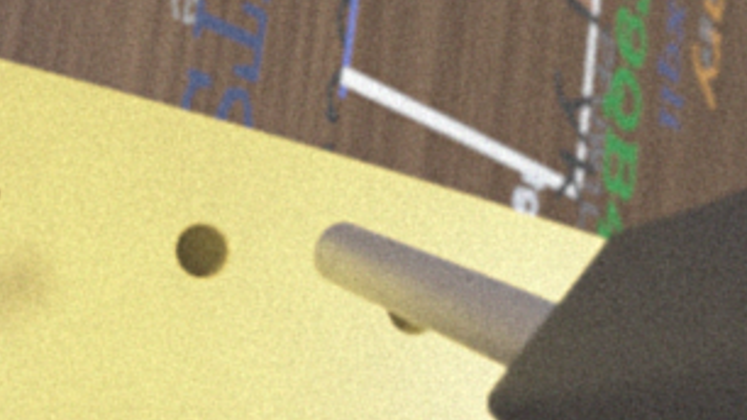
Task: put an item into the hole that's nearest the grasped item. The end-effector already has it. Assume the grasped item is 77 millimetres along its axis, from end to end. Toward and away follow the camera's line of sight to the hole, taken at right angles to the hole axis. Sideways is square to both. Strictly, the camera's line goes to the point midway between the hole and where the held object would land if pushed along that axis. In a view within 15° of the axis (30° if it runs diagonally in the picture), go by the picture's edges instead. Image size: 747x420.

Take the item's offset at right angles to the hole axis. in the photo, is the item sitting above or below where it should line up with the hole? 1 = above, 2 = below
2

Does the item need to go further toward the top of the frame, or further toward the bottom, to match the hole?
Further toward the top

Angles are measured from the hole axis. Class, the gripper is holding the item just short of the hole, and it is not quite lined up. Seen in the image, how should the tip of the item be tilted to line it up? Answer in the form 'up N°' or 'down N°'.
down 18°

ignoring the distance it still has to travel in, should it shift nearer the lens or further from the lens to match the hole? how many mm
nearer the lens, 2.6 mm
